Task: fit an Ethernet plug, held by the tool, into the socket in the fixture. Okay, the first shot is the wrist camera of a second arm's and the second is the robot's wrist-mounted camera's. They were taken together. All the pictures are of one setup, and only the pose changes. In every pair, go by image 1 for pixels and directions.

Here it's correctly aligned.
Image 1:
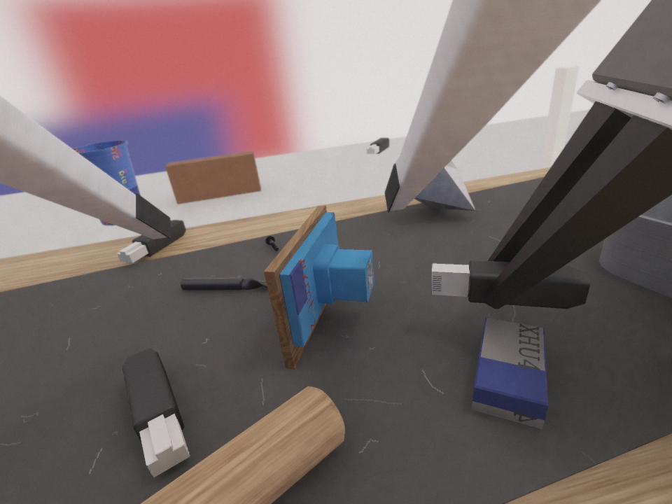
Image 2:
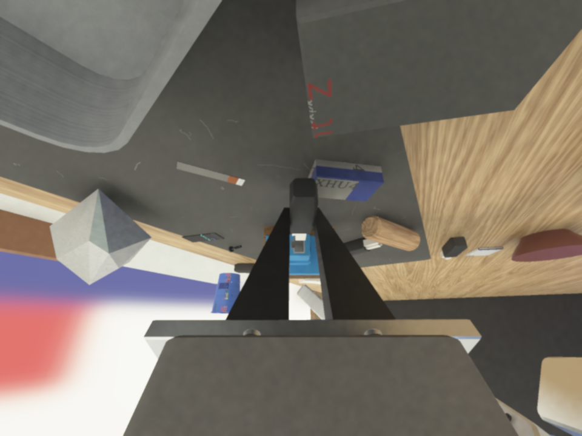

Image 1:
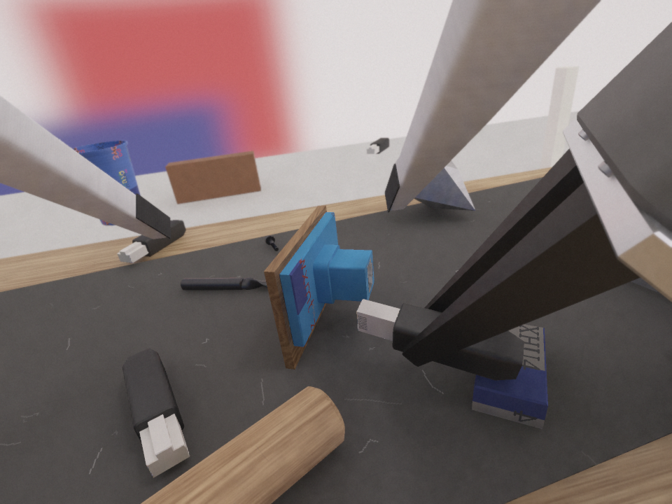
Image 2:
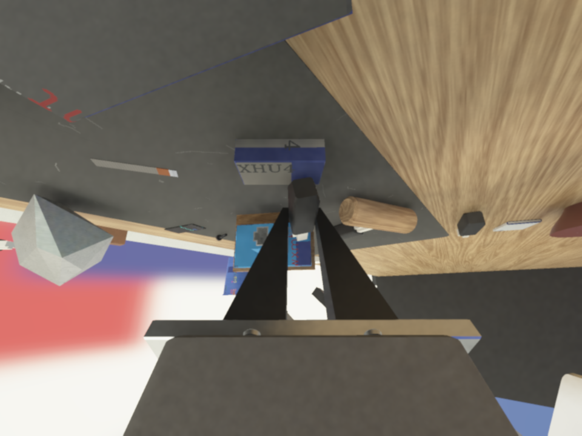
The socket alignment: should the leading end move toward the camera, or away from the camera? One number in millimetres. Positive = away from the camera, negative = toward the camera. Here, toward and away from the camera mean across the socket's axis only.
21.6

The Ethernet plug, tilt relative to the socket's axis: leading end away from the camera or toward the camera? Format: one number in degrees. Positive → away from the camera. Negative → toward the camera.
4

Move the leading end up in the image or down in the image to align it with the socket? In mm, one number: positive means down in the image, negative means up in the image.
-16.5

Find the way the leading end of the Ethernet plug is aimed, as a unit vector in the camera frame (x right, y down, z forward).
[-0.91, -0.20, 0.35]

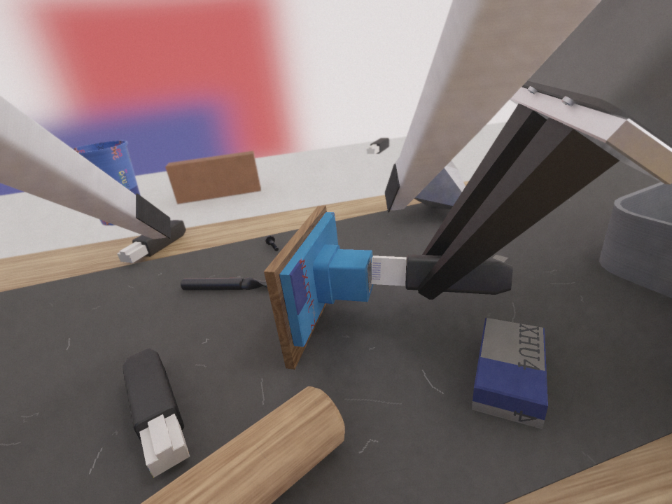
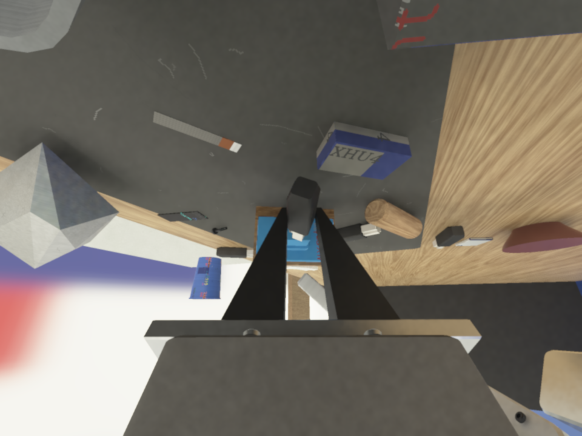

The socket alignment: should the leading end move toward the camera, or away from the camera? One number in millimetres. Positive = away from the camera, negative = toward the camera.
3.0

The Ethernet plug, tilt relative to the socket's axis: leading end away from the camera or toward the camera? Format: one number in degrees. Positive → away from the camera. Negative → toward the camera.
-7

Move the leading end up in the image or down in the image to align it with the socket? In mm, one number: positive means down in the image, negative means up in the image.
2.7

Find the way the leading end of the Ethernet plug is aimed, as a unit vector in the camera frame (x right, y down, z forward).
[-0.99, -0.04, 0.16]

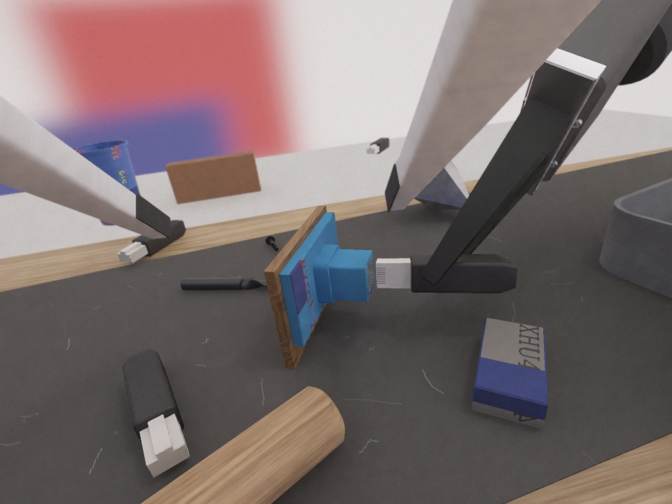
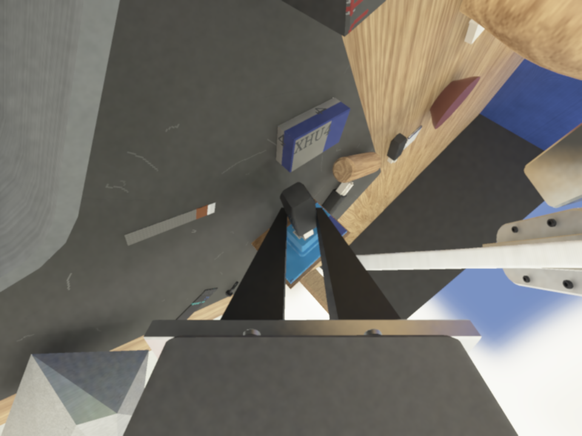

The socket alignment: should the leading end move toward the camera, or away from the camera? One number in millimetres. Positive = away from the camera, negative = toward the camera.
1.1

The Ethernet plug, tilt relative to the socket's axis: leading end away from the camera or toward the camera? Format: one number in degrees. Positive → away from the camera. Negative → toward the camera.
-6

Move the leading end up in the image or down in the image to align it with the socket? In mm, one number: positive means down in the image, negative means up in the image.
1.3

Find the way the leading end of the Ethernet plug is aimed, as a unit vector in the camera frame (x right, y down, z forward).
[-0.99, 0.01, 0.17]
